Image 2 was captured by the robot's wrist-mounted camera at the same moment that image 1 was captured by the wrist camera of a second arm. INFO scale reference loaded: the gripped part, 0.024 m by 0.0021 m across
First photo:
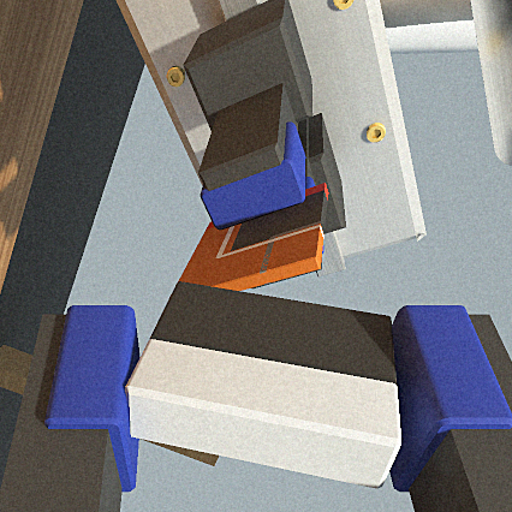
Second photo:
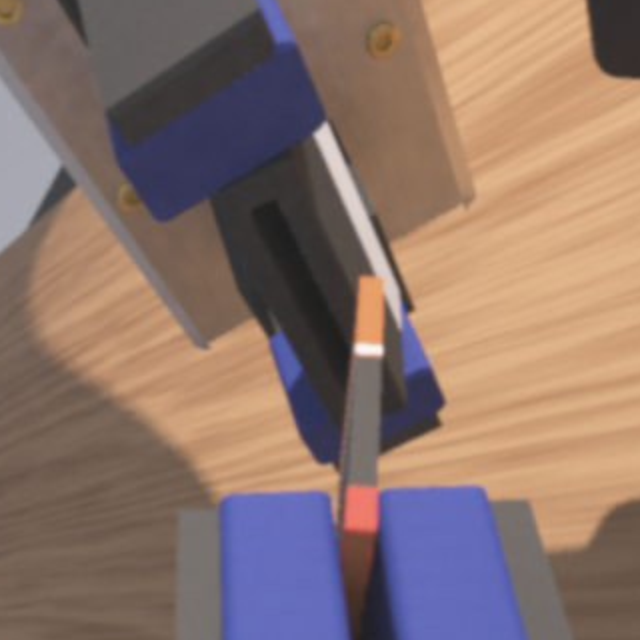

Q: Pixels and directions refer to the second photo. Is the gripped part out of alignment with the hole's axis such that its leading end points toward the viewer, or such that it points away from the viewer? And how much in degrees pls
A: 0.7 degrees toward

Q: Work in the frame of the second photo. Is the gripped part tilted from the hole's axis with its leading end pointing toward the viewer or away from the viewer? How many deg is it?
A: 0.7 degrees toward

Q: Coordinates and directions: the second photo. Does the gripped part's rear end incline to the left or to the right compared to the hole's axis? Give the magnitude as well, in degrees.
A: 2.3 degrees left

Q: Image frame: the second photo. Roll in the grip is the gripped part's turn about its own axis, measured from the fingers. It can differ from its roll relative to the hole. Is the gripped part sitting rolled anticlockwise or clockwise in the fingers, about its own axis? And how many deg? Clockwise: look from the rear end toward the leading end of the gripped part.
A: 0.5 degrees clockwise

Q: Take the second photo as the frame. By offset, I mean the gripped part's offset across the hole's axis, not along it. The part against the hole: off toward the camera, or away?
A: away

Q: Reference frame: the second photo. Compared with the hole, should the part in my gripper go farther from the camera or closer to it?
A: It should go closer to the camera.

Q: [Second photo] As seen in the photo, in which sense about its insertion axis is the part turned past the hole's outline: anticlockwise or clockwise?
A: clockwise

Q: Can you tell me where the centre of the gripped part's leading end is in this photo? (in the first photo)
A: [240, 285]

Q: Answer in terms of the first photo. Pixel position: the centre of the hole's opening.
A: [277, 320]

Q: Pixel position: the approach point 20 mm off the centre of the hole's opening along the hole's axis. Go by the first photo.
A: [290, 255]

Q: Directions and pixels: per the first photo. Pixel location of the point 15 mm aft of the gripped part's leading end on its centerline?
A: [254, 243]

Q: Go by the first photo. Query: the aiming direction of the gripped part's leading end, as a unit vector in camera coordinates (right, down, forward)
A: [-0.23, 0.59, -0.78]

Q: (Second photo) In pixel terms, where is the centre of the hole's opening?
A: [316, 314]

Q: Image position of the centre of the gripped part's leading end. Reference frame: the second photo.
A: [359, 384]

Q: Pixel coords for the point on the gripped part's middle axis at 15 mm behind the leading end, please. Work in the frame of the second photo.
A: [353, 487]

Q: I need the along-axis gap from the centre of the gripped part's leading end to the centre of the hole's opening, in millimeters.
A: 4.9

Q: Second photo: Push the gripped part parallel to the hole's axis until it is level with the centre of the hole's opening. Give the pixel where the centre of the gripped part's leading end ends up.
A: [358, 356]

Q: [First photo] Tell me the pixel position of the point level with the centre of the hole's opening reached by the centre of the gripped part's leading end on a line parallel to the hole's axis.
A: [234, 302]
